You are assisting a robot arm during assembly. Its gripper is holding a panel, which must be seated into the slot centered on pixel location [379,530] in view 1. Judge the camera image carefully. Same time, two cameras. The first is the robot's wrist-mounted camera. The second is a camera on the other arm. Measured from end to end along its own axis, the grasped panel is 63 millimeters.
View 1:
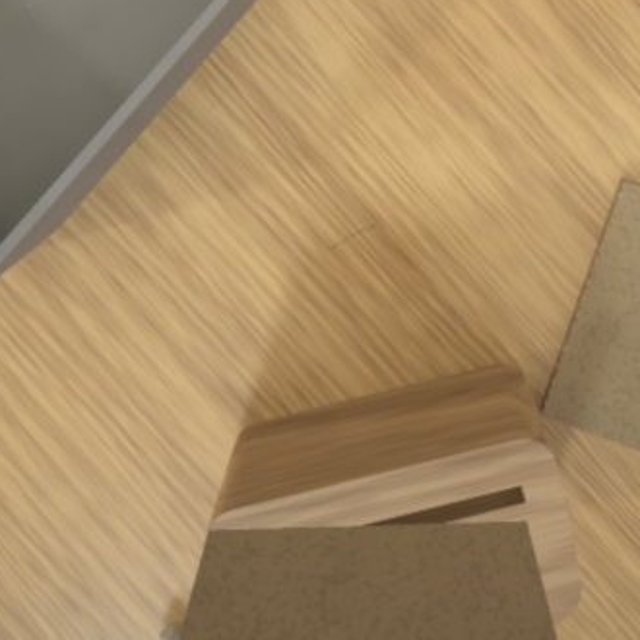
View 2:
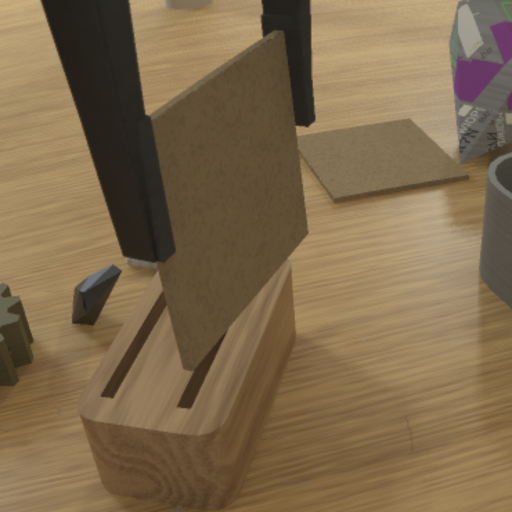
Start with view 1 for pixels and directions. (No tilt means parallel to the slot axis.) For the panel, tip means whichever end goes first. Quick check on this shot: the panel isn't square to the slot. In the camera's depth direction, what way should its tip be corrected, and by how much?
Away from the camera, 3°
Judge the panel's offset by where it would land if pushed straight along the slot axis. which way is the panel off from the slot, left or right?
left
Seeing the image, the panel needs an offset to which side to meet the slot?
The right
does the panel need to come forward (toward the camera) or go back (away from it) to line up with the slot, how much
back, 9.3 mm
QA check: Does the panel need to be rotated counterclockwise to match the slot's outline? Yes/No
Yes
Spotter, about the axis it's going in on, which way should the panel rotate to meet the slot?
Counterclockwise
